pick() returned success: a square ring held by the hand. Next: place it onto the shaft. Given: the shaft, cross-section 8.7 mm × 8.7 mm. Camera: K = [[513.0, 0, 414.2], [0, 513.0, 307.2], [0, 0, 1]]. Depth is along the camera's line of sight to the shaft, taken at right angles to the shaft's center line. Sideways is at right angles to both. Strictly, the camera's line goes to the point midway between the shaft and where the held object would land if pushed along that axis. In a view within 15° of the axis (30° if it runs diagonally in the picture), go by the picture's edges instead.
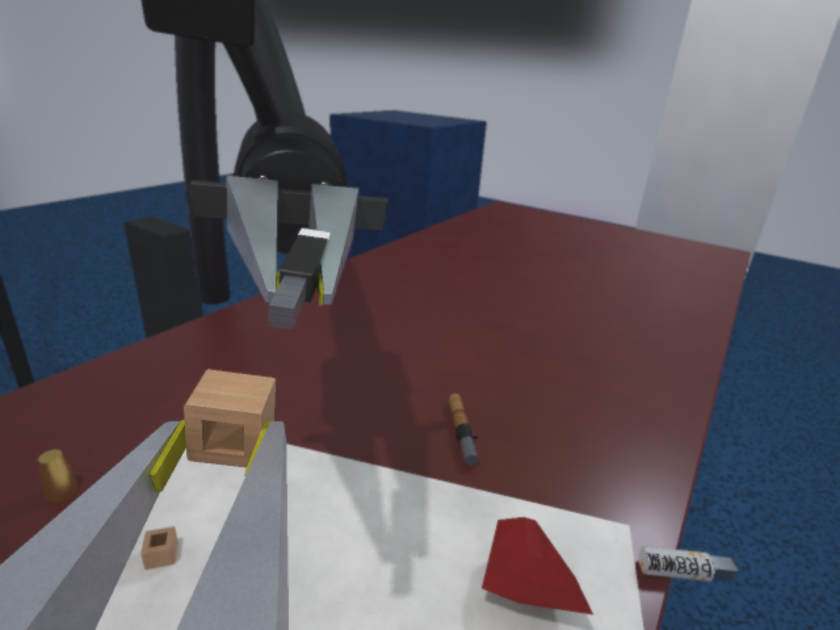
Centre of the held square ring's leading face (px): (241, 400)
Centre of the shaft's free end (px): (280, 317)
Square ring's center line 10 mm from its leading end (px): (229, 424)
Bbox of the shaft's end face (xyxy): [268, 305, 293, 329]
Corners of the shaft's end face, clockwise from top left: (268, 305), (293, 308), (292, 329), (268, 326)
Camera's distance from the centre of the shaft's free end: 18.8 cm
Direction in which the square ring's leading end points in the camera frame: [0.00, -0.47, 0.88]
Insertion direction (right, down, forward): [0.00, -0.47, 0.88]
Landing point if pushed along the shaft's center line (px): (280, 317)
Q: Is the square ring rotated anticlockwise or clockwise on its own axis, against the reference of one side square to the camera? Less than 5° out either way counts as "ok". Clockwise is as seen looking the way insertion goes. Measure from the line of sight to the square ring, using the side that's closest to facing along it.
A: Anticlockwise
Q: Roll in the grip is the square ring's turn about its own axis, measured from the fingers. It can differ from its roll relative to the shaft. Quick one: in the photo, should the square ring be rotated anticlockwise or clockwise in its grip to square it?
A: It should be rotated anticlockwise in its grip.
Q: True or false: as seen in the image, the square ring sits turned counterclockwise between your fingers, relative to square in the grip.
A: False
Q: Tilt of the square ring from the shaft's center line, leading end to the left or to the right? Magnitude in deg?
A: 0°
